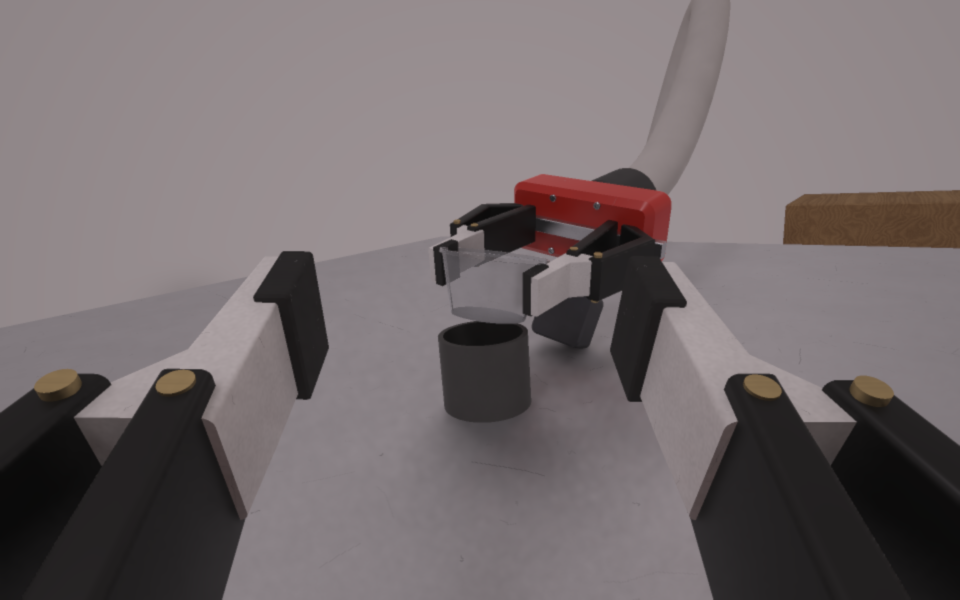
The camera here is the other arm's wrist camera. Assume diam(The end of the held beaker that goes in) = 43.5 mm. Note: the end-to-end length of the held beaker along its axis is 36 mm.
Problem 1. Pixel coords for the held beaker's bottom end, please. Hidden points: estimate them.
(487, 315)
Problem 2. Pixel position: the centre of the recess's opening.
(482, 332)
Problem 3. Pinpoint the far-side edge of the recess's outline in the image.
(482, 321)
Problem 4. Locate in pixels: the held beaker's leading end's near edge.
(489, 322)
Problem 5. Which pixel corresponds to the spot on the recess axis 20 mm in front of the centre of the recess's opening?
(480, 299)
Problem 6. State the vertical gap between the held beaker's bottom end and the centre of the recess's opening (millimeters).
9
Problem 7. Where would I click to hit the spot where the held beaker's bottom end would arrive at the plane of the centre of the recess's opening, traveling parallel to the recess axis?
(488, 330)
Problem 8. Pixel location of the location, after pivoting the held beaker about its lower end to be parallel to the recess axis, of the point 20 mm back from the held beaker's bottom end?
(485, 281)
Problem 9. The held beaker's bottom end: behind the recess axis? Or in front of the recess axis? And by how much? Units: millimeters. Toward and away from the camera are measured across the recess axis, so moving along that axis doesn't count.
4 mm behind
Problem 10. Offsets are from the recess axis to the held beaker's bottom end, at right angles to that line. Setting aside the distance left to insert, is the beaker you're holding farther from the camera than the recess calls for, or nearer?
Farther
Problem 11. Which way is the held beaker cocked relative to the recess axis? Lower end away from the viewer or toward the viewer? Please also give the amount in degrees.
5° toward
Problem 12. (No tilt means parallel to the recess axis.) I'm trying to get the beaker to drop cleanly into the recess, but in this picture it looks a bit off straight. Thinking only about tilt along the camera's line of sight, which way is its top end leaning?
Away from the camera
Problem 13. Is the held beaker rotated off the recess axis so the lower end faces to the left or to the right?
left
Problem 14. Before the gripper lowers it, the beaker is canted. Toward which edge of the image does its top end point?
Right
